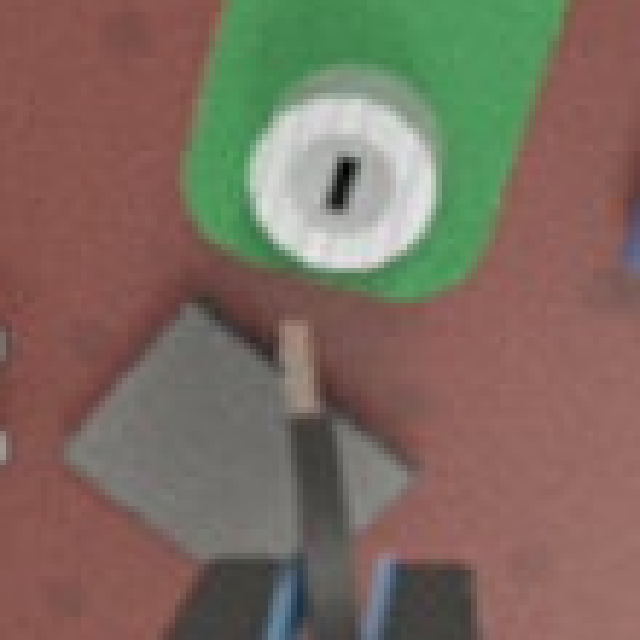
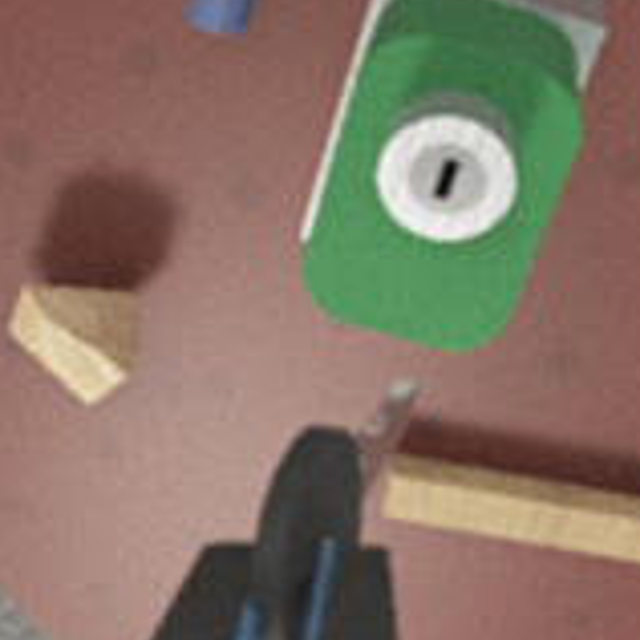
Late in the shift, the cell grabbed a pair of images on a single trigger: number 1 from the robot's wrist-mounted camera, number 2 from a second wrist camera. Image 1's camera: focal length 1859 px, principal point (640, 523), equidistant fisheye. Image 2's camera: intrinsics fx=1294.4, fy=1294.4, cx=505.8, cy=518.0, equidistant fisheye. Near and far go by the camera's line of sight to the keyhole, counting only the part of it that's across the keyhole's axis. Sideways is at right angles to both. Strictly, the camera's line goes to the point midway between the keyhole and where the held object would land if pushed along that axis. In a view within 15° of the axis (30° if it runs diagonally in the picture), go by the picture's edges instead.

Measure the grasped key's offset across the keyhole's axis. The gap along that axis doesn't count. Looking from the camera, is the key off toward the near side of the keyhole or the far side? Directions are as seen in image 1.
Near side

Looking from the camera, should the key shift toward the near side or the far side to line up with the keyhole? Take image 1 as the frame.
Far side

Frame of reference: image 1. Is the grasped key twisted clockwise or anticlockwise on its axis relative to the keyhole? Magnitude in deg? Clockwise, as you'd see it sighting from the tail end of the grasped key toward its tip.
anticlockwise, 17°

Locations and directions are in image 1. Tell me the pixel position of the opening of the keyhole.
(341, 184)

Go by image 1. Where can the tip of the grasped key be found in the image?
(293, 337)

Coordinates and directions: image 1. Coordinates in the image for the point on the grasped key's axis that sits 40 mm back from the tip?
(333, 629)

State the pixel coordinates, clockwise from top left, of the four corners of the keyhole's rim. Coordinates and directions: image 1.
(338, 153), (361, 159), (345, 215), (322, 209)

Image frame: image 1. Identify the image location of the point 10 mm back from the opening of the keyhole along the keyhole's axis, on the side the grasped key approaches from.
(330, 219)

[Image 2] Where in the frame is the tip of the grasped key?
(406, 388)

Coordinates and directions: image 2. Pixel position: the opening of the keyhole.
(446, 179)

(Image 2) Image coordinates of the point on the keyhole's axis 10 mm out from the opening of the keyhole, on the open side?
(442, 207)

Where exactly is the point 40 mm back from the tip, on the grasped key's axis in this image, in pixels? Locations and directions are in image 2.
(296, 574)

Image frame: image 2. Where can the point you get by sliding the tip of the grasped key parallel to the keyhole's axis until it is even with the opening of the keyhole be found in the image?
(434, 211)

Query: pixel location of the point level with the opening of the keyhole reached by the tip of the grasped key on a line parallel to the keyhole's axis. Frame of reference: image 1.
(356, 138)
